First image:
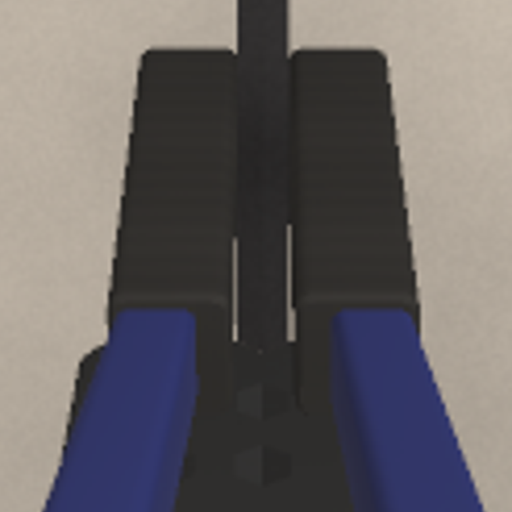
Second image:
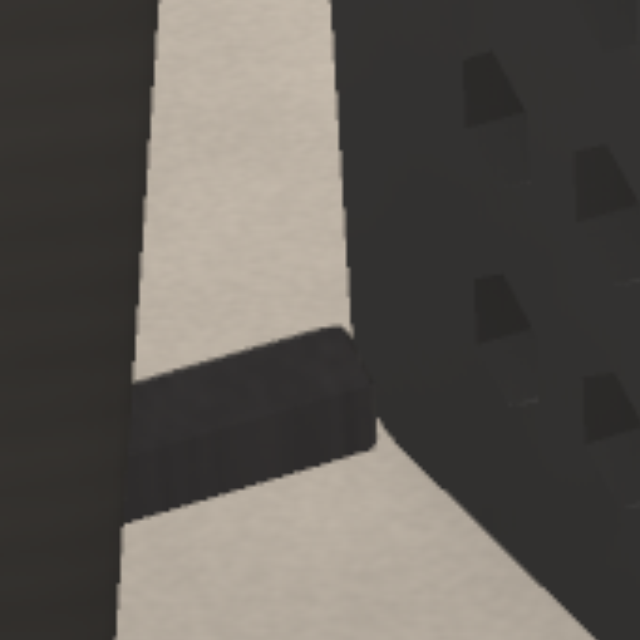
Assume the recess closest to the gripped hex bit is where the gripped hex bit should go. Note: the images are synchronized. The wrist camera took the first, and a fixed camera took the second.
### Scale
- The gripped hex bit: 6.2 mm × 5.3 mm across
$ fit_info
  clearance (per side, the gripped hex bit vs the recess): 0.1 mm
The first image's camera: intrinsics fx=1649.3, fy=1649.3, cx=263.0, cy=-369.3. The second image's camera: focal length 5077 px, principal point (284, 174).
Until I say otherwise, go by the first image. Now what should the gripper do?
It's lined up and straight, so guide it straight in.
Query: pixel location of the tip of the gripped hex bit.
(263, 337)
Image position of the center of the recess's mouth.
(263, 401)
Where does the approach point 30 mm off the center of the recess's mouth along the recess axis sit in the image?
(263, 133)
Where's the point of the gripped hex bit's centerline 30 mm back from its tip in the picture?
(263, 66)
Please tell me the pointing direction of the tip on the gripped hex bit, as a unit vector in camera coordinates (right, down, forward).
[0.00, 0.99, 0.15]
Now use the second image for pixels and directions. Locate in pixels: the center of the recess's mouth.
(506, 340)
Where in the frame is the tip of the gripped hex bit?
(351, 386)
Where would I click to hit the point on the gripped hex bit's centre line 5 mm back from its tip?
(242, 418)
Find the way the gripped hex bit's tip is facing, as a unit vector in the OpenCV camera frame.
[0.90, -0.25, 0.36]
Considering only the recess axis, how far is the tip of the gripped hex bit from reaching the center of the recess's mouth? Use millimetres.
7.3 mm
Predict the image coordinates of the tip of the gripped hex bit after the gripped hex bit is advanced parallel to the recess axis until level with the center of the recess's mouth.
(505, 340)
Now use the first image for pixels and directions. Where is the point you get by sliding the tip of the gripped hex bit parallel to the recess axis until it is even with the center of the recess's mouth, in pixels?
(263, 401)
